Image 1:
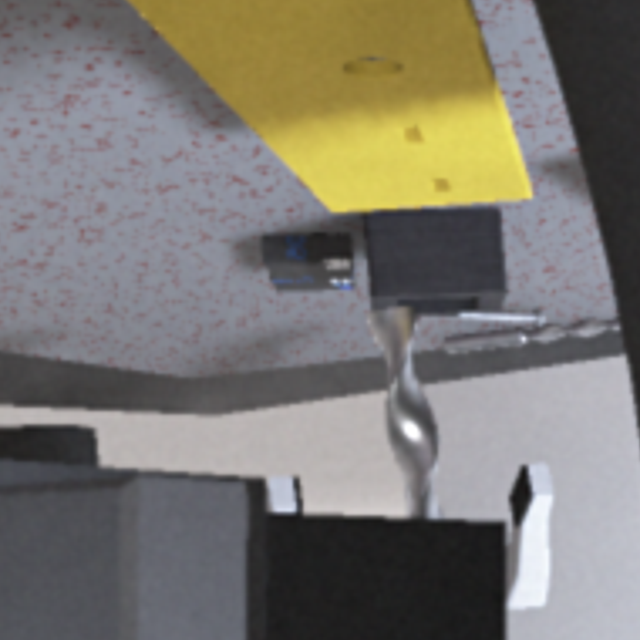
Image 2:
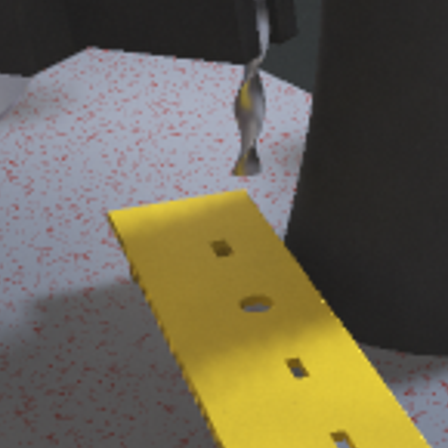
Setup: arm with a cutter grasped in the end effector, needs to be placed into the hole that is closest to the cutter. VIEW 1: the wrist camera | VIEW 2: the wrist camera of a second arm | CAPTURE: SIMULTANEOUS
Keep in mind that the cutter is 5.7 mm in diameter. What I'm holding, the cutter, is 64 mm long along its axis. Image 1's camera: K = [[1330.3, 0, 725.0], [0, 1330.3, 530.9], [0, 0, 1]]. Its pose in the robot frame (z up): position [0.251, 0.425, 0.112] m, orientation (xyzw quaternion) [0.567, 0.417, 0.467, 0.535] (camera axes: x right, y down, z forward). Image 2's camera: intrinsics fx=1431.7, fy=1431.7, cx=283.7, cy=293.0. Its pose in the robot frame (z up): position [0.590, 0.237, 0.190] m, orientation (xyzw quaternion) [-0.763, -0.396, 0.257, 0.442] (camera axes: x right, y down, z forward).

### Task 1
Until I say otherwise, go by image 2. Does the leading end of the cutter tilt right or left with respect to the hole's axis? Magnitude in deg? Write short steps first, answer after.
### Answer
Leading end at x=246, y=173
20 mm back along its center line: x=251, y=69
If it were straight, that would be at x=240, y=67
The difference has a component of 10.9 px right
At about 5.77 px/mm, that's 10.9 / 5.77 = 1.9 mm
Its tail end leans asin(1.9 / 20) = 5° that way, so its leading end points left
=> 5° left
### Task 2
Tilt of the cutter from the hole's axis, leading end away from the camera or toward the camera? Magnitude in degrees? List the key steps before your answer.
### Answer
Leading end at x=246, y=173
20 mm back along its center line: x=251, y=69
If it were straight, that would be at x=240, y=67
The difference has a component of 2.5 px toward the camera
At about 1.95 px/mm, that's 2.5 / 1.95 = 1.3 mm
Its tail end leans asin(1.3 / 20) = 4° that way, so its leading end points away from the camera
=> 4° away
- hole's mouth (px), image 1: x=373, y=69
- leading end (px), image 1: x=390, y=309
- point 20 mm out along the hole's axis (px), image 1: x=388, y=249
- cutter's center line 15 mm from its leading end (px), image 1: x=414, y=444
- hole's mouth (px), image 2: x=256, y=303
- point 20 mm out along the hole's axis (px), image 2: x=250, y=207
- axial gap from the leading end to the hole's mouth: 26.7 mm
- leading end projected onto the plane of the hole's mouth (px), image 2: x=254, y=302
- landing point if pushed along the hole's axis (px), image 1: x=369, y=67
